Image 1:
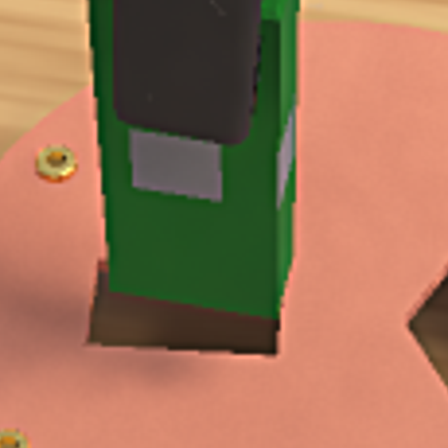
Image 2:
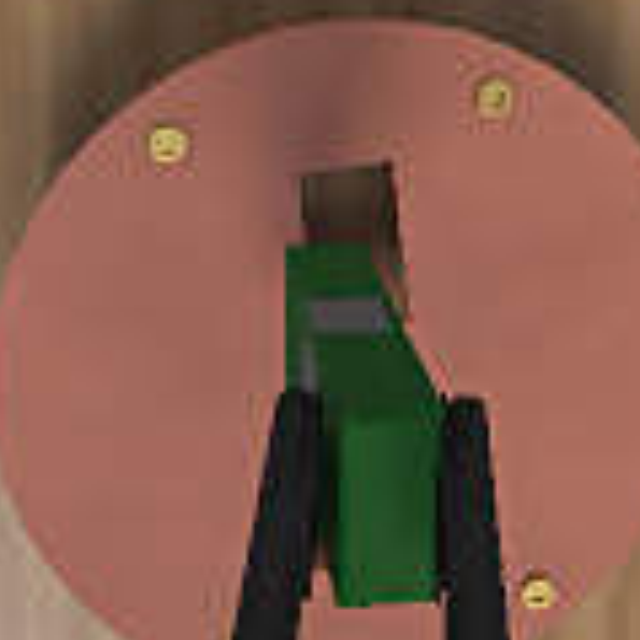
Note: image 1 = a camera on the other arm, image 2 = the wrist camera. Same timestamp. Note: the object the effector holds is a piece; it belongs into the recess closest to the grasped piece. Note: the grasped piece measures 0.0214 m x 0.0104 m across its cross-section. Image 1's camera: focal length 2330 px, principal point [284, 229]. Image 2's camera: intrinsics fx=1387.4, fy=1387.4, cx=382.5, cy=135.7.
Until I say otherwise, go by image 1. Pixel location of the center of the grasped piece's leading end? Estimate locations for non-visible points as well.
[202, 276]
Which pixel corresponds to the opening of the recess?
[185, 306]
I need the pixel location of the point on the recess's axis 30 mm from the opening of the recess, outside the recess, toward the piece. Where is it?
[180, 160]
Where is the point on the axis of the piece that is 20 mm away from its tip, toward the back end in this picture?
[199, 173]
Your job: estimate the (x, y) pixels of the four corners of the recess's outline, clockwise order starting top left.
[97, 258], [284, 269], [277, 356], [84, 344]
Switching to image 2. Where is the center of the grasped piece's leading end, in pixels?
[322, 317]
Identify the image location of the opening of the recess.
[354, 249]
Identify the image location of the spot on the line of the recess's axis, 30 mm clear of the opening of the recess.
[388, 323]
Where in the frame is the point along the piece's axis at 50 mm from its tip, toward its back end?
[384, 493]
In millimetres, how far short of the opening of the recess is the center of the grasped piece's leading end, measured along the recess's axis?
16.4 mm
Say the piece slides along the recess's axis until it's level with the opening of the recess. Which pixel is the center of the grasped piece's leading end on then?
[308, 276]
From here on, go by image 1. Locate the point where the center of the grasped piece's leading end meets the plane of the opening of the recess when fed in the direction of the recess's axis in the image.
[204, 352]
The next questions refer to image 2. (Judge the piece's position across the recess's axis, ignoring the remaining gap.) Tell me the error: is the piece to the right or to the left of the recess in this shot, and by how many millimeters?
To the left, 7.9 millimeters
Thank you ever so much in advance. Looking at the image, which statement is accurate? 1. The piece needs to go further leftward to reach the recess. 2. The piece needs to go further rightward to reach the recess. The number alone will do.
2
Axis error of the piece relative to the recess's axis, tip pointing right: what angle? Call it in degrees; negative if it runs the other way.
0
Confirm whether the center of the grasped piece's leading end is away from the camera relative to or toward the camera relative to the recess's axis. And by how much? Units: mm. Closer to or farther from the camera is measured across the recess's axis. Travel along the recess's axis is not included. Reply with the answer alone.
Away, 1.3 mm
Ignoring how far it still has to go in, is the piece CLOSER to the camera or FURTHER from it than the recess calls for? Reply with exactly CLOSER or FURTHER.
FURTHER
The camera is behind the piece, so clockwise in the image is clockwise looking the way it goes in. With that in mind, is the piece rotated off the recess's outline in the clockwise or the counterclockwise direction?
It's rotated off in the clockwise direction.
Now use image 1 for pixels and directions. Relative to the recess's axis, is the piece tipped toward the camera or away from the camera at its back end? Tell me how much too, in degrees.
0°
